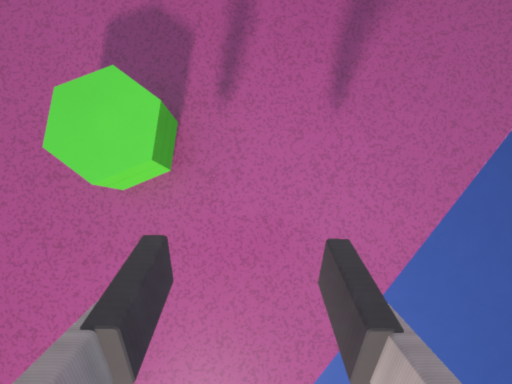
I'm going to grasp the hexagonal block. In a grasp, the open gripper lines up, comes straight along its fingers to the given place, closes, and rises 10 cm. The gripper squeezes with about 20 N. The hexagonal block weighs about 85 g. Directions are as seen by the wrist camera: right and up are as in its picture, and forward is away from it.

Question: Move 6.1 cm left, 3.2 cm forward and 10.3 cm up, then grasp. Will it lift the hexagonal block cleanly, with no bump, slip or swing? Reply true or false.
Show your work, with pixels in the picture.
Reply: Open fingertips: (79, 51) and (194, 56)
Their height above the table: 3.6 cm
Way in: clear.
The fingers overlap it by 0.3 cm from their tips.
They only catch its edge, so the first finger pushes it aside.
Answer: false
